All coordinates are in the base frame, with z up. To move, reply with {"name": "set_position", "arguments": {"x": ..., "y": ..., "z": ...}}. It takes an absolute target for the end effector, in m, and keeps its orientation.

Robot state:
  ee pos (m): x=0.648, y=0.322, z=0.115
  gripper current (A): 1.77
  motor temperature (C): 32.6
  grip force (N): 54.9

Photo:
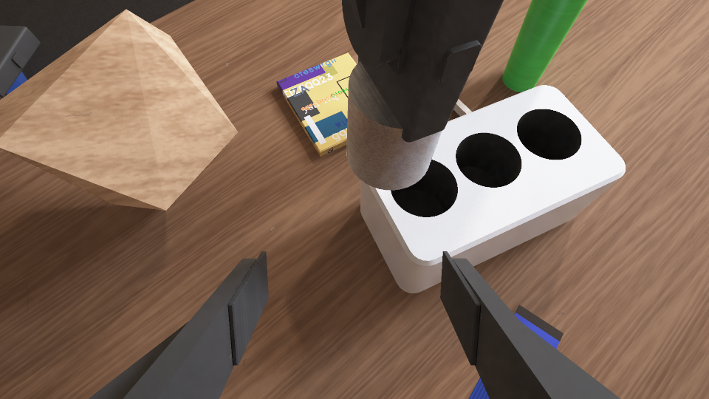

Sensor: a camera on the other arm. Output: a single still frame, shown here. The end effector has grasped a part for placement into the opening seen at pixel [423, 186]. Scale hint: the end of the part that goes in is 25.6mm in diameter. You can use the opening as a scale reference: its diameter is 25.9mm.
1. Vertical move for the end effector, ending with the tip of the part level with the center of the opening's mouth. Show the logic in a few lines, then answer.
Now at x=0.648, y=0.322, z=0.115
Move by x=0.000, y=0.000, z=-0.031
x: 0.648 + 0.000 = 0.648
y: 0.322 + 0.000 = 0.322
z: 0.115 - 0.031 = 0.084
So: {"name": "set_position", "arguments": {"x": 0.648, "y": 0.322, "z": 0.084}}
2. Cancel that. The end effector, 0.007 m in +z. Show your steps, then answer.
Now at x=0.648, y=0.322, z=0.115
Move by x=0.000, y=0.000, z=0.007
x: 0.648 + 0.000 = 0.648
y: 0.322 + 0.000 = 0.322
z: 0.115 + 0.007 = 0.122
So: {"name": "set_position", "arguments": {"x": 0.648, "y": 0.322, "z": 0.122}}
